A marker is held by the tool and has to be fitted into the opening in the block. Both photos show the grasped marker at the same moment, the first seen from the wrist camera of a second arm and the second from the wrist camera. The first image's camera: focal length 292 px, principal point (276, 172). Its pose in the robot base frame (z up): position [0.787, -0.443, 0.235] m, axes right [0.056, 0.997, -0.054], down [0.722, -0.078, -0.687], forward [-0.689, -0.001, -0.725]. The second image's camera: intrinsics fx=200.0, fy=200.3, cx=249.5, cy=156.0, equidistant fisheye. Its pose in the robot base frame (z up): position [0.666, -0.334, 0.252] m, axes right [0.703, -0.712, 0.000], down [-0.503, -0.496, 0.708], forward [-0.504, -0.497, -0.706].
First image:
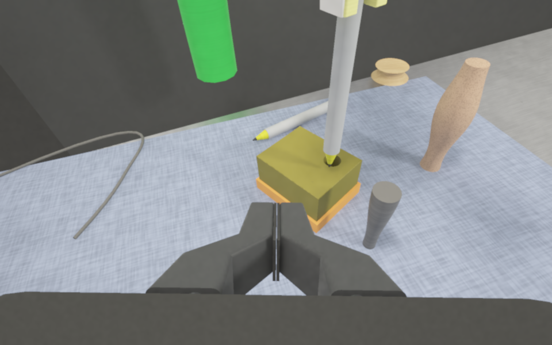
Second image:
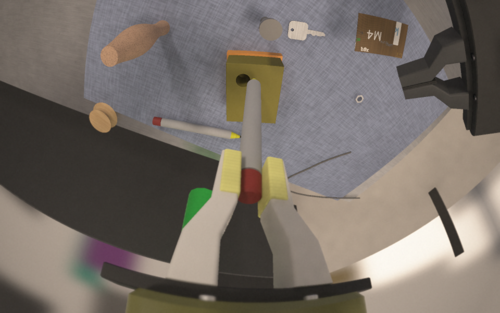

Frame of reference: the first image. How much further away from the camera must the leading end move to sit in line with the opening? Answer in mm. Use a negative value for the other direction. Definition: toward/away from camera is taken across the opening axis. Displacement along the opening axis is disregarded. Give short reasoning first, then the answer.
The first image: leading end at (329, 166), opening at (332, 160)
The second image: leading end at (254, 78), opening at (243, 80)
Let g be the gap along the axis, d the offset away from the first image's camera, and s the offset to the right in the first image
s ≈ -2.0 mm
In the first image it looks -5.7 mm out along the axis: 0.72 g + 0.69 d = -5.7
In the second image it looks 11.6 mm across the axis (right is positive): -0.82 d - 0.58 s = 11.6
Solving: g = 4.3 mm, d = -12.7 mm
Answer: 12.7
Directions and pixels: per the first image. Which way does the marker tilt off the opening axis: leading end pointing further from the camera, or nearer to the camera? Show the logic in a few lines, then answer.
Leading end at (329, 166)
50 mm back along its center line: (335, 118)
If it were straight, that would be at (334, 120)
The difference has a component of 1.3 px further from the camera
At about 0.8 px/mm, that's 1.3 / 0.8 = 1.6 mm
Its tail end leans asin(1.6 / 50) = 2° that way, so its leading end points nearer to the camera
Answer: nearer
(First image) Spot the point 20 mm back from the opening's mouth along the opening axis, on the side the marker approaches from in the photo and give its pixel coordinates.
(334, 143)
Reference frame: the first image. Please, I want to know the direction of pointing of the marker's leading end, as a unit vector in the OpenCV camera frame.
[0.03, 0.71, 0.70]
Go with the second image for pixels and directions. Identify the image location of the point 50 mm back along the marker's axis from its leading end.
(253, 100)
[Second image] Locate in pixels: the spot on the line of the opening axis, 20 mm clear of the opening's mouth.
(242, 88)
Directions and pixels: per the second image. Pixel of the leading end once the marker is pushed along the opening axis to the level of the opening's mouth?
(254, 76)
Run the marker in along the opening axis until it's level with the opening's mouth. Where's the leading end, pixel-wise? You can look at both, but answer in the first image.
(328, 170)
